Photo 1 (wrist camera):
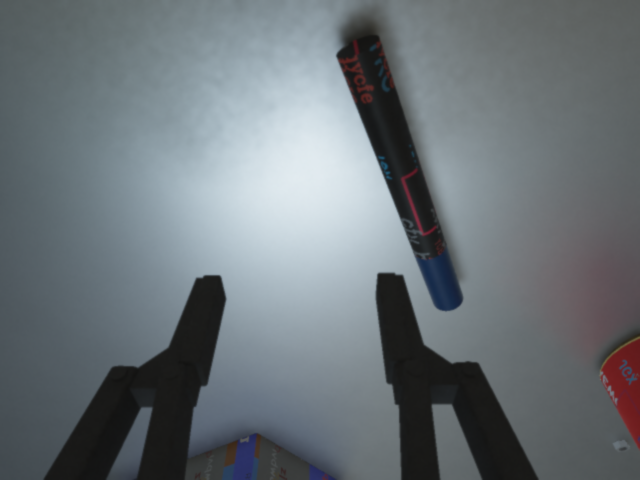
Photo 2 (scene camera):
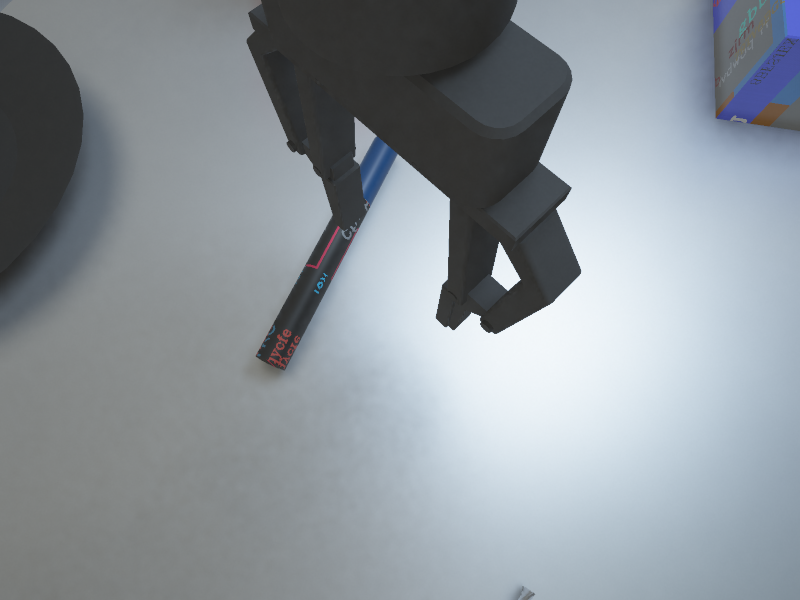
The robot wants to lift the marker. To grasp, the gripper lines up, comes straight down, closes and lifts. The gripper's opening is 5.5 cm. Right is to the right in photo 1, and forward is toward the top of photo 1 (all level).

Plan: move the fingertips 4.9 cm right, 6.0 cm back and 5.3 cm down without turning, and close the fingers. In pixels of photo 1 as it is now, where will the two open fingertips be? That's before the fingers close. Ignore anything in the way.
(346, 293) and (448, 291)

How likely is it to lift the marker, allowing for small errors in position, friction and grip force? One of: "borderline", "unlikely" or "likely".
unlikely

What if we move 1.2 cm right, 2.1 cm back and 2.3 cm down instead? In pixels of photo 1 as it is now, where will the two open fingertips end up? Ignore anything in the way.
(267, 282) and (394, 280)

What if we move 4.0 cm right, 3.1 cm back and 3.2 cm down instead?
(331, 283) and (450, 282)

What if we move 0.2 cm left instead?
(219, 287) and (371, 285)

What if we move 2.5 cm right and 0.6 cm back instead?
(293, 298) and (442, 296)

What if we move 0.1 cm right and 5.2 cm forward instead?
(203, 159) and (396, 155)

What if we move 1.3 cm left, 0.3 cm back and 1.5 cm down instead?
(198, 264) and (338, 262)

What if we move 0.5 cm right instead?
(237, 287) and (389, 284)
